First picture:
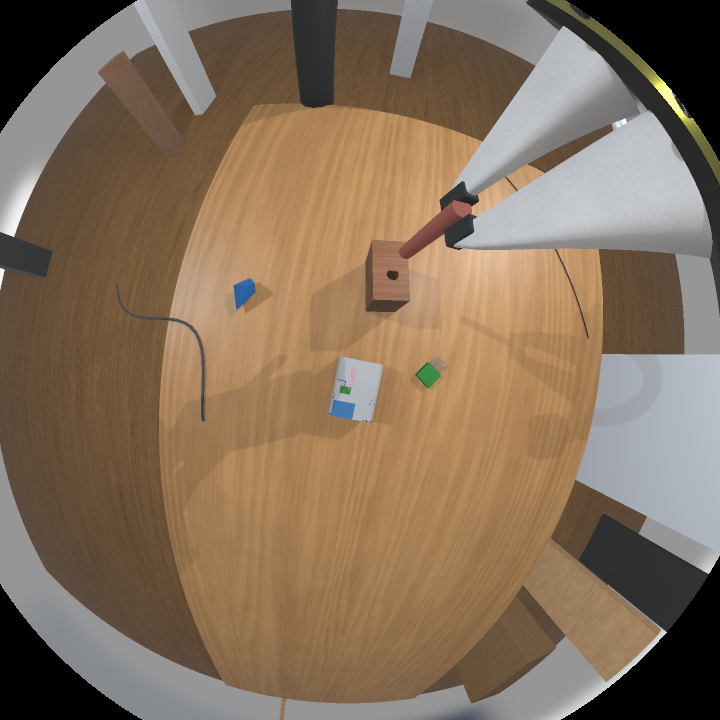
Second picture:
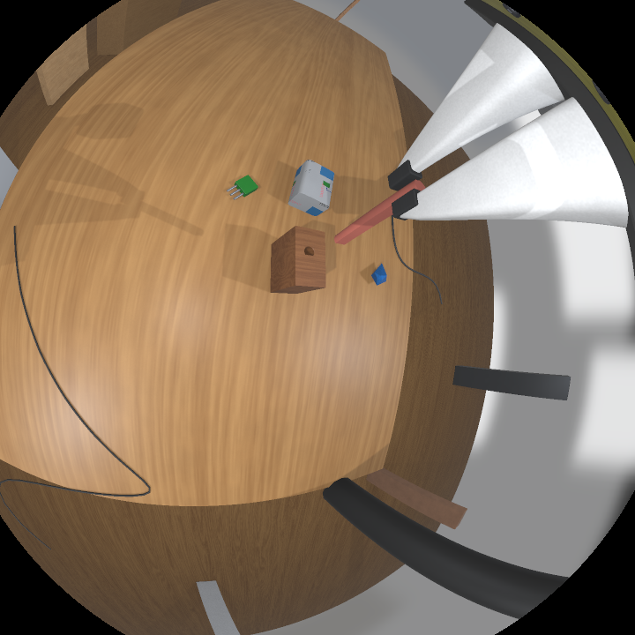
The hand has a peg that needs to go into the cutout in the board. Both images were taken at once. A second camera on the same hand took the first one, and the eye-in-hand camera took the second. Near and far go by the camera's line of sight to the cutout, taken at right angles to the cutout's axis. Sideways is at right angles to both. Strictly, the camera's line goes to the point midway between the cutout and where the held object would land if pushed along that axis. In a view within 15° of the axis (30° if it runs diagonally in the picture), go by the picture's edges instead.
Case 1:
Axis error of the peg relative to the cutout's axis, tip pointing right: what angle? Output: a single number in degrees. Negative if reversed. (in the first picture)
-4
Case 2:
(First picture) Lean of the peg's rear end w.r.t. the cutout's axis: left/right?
right
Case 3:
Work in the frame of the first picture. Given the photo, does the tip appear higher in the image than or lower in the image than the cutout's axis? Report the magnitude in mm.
higher, 2 mm
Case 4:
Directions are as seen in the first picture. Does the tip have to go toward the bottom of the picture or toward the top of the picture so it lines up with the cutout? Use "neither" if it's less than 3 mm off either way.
neither
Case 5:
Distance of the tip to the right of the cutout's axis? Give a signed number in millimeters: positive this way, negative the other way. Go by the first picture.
0
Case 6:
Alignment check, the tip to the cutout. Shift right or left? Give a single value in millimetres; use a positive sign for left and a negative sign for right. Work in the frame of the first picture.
0
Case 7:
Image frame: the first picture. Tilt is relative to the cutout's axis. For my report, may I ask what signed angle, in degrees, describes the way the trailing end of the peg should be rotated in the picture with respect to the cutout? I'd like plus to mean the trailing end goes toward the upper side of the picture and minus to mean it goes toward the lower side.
+6°
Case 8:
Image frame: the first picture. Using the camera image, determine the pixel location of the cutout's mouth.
(392, 274)
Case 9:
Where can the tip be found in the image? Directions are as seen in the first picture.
(405, 252)
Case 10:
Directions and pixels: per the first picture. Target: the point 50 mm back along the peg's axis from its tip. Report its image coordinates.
(446, 219)
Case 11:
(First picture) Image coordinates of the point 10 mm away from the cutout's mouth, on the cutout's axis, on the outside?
(396, 269)
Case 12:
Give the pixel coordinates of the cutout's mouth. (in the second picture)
(309, 251)
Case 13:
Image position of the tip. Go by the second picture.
(339, 240)
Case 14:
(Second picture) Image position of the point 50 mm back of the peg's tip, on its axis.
(400, 199)
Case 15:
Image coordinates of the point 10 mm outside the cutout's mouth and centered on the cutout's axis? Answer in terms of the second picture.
(317, 248)
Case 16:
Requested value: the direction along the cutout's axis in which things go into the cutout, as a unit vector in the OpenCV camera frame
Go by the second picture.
[-0.51, 0.01, 0.86]
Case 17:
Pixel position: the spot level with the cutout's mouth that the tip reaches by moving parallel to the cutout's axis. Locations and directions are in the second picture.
(309, 254)
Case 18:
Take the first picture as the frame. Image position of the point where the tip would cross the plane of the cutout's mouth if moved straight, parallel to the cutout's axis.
(392, 271)
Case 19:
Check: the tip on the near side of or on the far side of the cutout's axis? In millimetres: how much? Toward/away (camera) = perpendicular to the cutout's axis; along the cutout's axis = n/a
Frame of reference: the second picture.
near side, 1 mm
